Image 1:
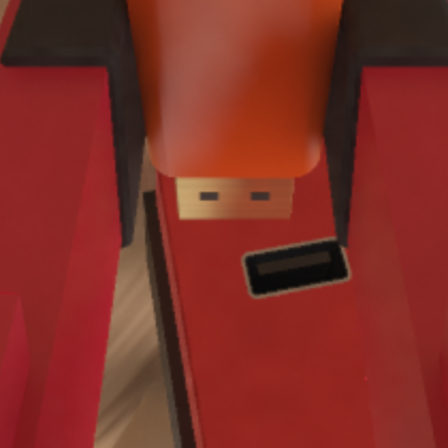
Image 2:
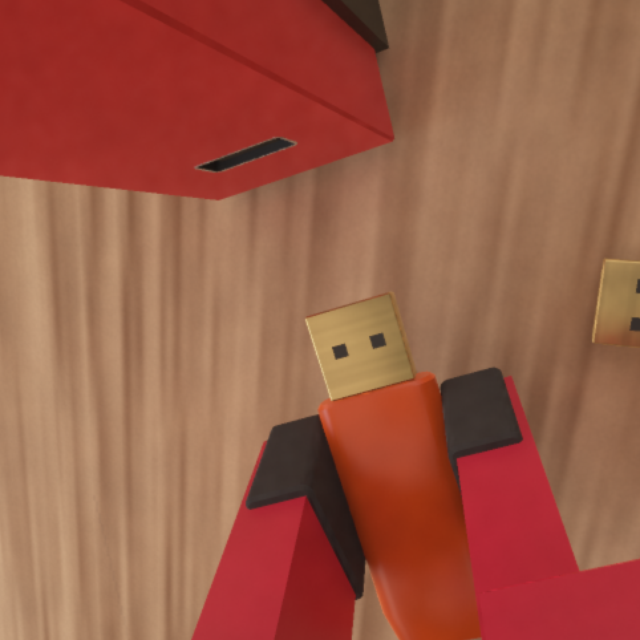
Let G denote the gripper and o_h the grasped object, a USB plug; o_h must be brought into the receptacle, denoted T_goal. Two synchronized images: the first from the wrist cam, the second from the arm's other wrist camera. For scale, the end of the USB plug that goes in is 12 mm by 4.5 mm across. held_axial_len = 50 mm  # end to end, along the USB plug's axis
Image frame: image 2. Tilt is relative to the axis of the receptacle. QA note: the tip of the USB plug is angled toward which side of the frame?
Left
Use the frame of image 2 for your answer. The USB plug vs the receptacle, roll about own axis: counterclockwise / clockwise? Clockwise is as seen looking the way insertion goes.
clockwise
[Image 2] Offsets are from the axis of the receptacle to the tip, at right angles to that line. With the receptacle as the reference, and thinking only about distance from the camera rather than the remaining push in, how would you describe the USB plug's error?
Closer to the camera than the target
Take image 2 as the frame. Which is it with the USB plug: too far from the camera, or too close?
Too close to the camera, 3.8 mm.
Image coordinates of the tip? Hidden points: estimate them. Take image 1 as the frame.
(234, 200)
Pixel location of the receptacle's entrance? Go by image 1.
(296, 267)
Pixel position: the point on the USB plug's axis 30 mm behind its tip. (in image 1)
(234, 42)
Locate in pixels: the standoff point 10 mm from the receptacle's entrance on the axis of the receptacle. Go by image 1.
(304, 234)
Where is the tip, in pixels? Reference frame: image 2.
(349, 303)
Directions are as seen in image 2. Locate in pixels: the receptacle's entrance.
(246, 155)
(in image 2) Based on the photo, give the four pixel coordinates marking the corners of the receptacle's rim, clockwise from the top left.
(195, 167), (277, 137), (296, 143), (218, 171)
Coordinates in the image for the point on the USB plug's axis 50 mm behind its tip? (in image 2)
(448, 629)
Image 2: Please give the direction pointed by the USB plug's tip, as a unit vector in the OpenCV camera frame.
[-0.28, -0.95, -0.16]
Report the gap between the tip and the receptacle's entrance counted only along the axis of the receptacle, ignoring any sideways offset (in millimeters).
22.2 mm
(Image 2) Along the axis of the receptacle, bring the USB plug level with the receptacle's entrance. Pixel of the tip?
(306, 133)
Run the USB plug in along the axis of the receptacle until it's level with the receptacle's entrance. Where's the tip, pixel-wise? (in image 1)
(226, 279)
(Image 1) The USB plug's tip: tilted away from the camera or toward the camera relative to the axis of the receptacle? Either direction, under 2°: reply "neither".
neither
